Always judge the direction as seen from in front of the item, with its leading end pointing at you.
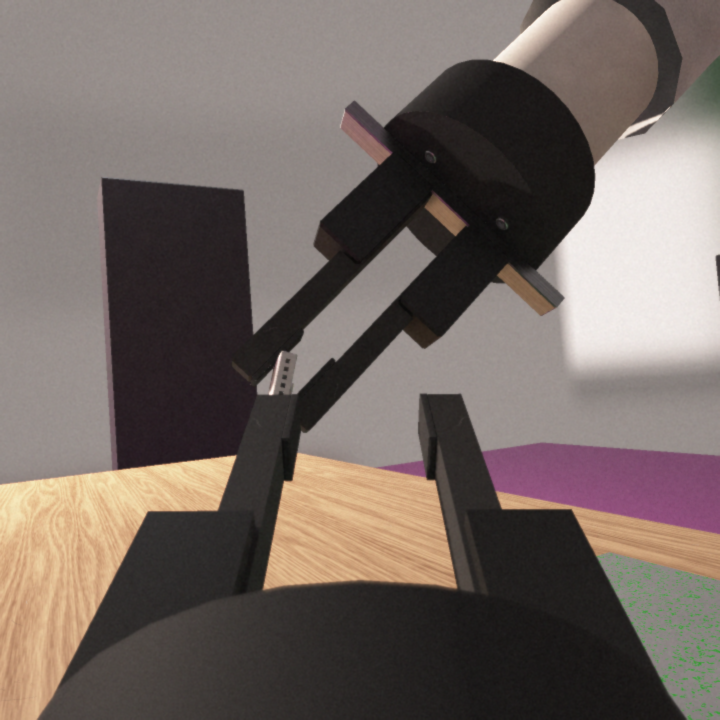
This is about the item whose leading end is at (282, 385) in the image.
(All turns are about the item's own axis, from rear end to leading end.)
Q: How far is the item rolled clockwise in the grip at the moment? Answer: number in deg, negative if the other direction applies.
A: -32
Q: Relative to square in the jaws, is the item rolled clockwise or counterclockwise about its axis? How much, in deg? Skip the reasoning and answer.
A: Counterclockwise, 32 degrees
